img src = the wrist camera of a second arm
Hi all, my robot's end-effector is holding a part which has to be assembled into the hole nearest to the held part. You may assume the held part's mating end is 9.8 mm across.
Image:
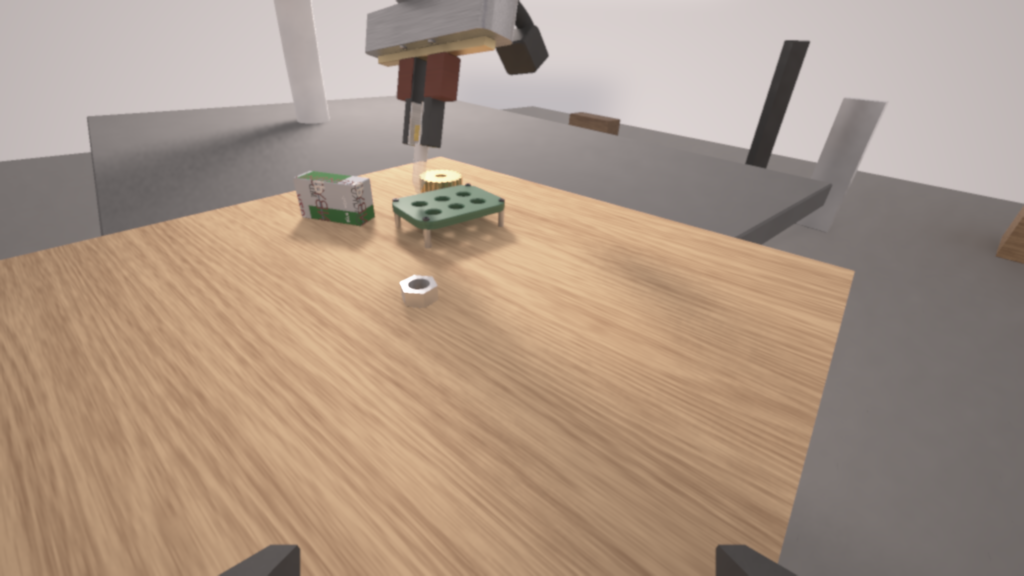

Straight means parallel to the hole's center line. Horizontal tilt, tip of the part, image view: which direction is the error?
Left

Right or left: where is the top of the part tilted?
right

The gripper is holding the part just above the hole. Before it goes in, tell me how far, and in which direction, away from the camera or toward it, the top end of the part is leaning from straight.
16 degrees, away from the camera
